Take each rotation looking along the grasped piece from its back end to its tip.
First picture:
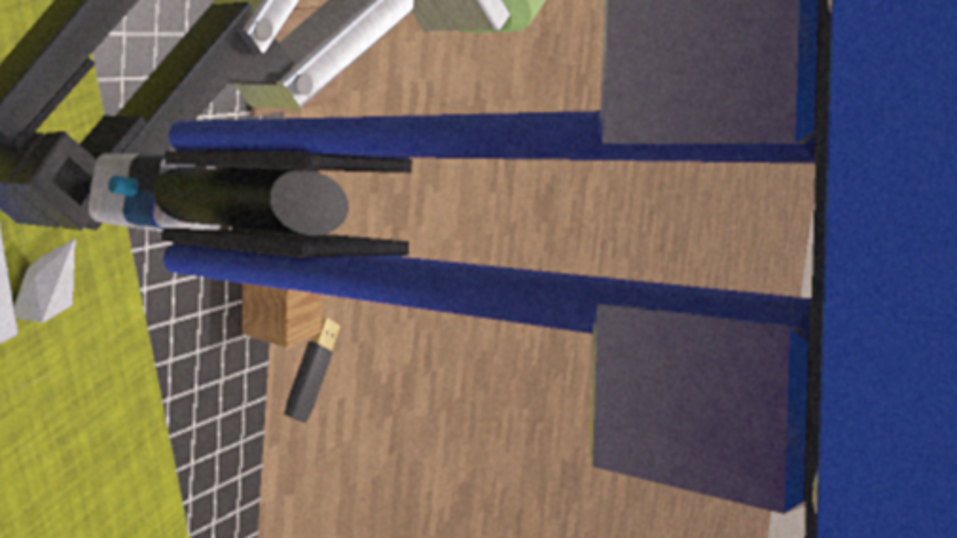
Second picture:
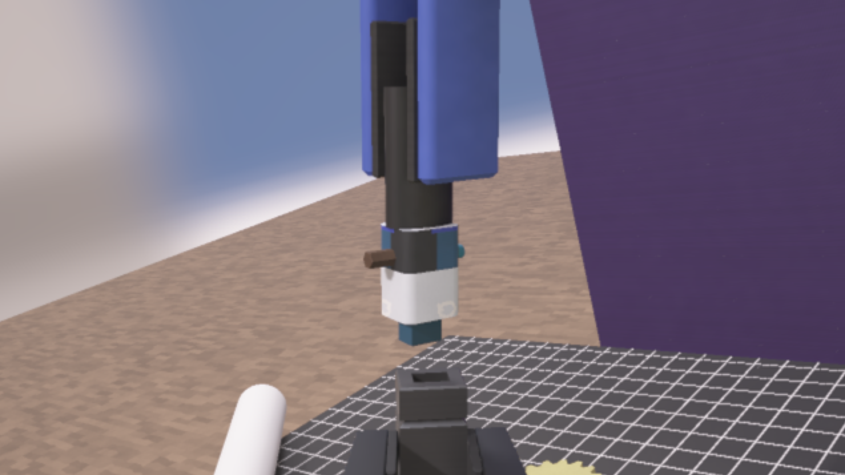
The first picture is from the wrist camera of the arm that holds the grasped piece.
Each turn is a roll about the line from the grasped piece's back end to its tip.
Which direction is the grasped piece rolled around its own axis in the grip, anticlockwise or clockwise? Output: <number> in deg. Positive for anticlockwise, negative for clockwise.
-8
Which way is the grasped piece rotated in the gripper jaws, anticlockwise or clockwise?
Clockwise
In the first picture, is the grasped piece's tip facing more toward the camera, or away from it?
Away
